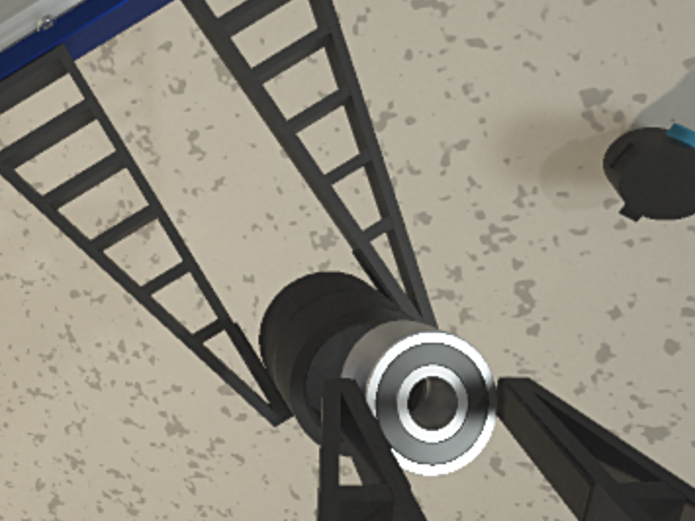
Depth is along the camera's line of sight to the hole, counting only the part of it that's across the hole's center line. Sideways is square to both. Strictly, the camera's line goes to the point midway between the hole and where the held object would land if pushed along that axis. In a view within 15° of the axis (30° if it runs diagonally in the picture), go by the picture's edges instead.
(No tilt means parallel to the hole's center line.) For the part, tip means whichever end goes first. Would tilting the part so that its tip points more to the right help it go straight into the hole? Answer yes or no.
yes
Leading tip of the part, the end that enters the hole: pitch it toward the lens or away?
Toward the lens
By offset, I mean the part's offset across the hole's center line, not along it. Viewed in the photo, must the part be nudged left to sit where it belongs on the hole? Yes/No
Yes
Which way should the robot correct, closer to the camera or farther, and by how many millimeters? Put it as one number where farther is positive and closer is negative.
+5 mm
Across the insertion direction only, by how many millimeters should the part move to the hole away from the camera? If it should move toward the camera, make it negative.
+5 mm
